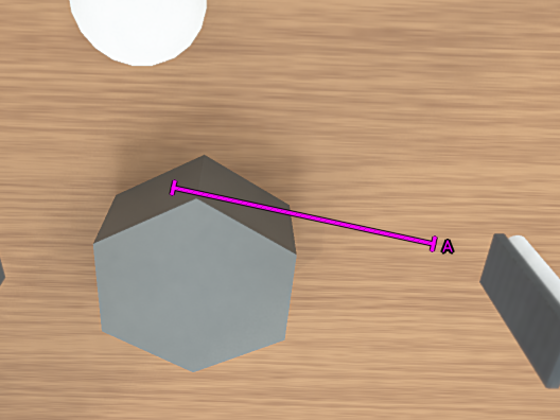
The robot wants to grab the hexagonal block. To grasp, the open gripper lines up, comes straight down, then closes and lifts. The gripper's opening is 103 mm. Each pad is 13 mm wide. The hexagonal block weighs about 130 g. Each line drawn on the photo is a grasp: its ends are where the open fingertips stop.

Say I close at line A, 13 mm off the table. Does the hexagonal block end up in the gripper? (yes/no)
no
